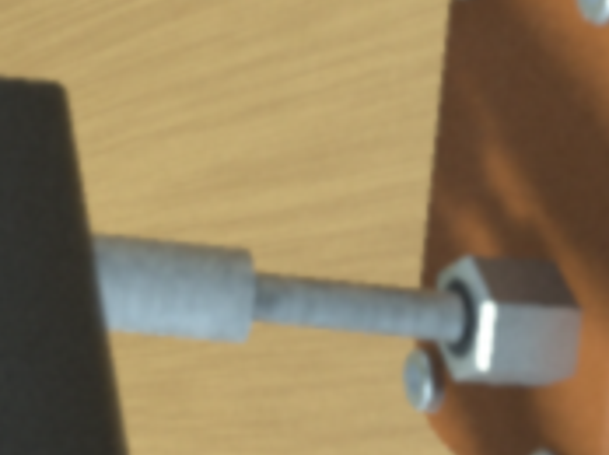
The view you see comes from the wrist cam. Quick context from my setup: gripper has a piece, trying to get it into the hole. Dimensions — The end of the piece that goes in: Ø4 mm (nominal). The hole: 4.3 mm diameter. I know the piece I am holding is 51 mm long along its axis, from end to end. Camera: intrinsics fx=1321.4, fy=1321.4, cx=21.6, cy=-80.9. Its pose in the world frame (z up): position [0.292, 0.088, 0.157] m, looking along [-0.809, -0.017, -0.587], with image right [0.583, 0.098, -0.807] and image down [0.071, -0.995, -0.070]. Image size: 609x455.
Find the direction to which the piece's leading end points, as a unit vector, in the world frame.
[0.56, -0.01, -0.83]
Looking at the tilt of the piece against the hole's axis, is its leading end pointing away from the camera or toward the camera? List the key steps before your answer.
If it were straight, the piece would be seen about 63° from end-on
It's seen about 69° from end-on
Its tail end leans 69 - 63 = 6° away from the camera, so its leading end points toward the camera
So: toward
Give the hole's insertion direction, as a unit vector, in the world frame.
[0.47, 0.00, -0.88]
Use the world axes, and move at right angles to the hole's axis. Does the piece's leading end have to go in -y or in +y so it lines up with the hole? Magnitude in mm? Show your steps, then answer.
Move down in the image ≈ 0.0 mm, along [0.26, -0.96, 0.14]
Move away from the camera ≈ 1.1 mm, along [-0.84, -0.29, -0.45]
y: 0.0 × -0.96 + 1.1 × -0.29 = -0.3 mm
So: 0.3 mm -y
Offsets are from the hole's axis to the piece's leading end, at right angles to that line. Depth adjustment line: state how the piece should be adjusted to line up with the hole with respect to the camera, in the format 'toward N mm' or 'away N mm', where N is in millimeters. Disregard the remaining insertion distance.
away 1.1 mm
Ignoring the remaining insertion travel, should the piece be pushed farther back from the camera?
Yes.
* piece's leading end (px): x=461, y=317
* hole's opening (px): x=458, y=317
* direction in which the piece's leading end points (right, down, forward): [0.99, 0.11, 0.03]
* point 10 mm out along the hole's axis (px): x=342, y=311
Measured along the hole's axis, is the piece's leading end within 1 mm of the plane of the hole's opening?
yes
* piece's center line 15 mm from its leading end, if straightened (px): x=285, y=307
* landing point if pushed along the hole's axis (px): x=464, y=317
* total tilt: 6°
